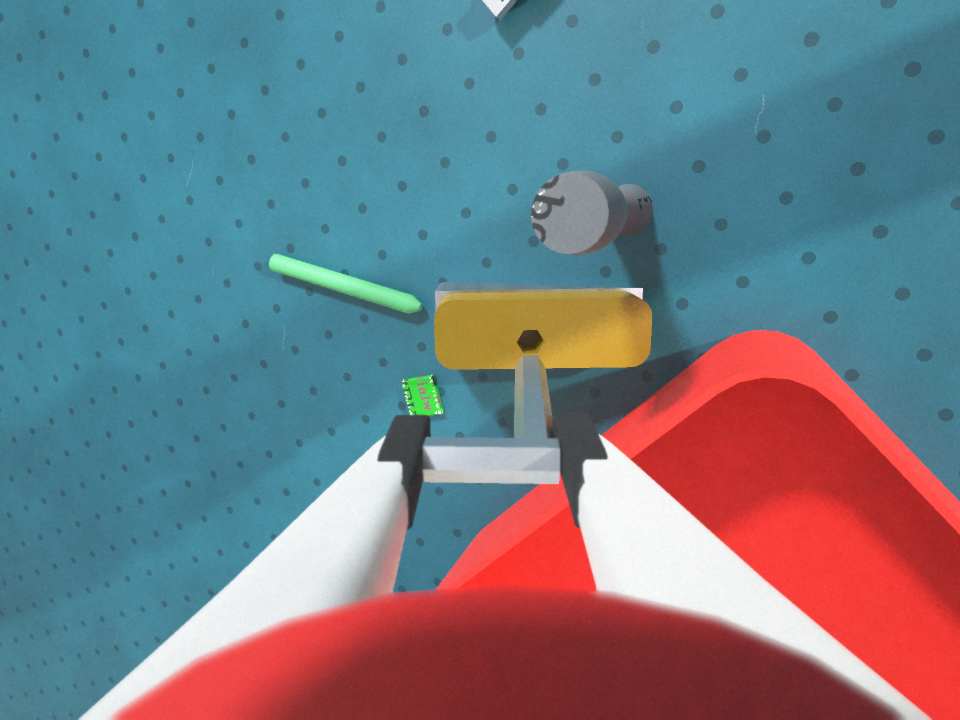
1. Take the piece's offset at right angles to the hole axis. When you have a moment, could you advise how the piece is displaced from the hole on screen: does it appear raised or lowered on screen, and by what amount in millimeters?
Lowered, 1.7 mm
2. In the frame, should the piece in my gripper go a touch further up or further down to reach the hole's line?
up
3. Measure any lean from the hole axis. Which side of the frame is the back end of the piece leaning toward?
Left
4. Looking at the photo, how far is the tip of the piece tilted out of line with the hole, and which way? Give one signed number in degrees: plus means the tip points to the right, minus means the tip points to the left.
3°
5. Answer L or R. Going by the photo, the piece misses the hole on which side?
L
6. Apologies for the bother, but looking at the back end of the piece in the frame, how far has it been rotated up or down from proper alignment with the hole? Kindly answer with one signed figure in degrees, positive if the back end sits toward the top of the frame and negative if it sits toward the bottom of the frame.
-3°
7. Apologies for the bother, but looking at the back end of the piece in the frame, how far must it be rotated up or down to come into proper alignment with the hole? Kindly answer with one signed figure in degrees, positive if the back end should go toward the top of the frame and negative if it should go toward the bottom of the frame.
+3°
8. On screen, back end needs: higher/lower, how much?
Higher, 3°
